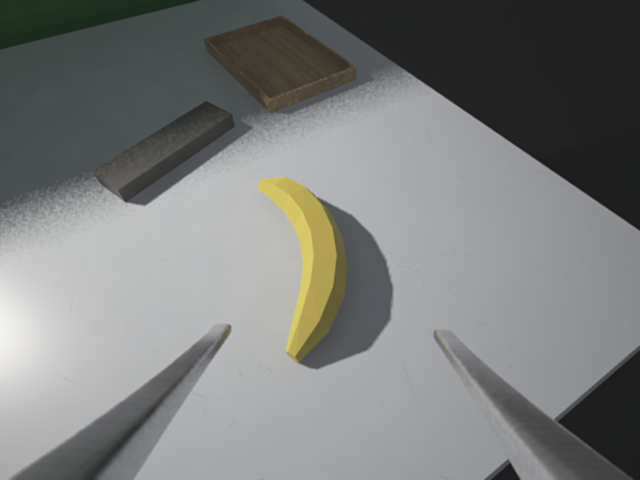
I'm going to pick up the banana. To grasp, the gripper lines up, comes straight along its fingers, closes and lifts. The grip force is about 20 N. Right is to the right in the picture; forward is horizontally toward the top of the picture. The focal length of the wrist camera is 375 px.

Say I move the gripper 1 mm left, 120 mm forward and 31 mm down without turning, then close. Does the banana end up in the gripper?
No

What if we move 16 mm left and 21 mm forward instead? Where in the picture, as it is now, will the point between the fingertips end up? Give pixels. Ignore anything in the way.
(288, 281)

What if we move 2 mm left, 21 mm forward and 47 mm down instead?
(325, 330)

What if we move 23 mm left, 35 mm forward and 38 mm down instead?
(282, 297)

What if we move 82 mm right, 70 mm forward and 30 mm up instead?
(533, 134)

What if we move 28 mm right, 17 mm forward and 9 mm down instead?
(399, 300)

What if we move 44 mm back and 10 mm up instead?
(334, 475)

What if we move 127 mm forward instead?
(327, 117)

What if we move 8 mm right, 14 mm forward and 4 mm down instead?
(350, 301)
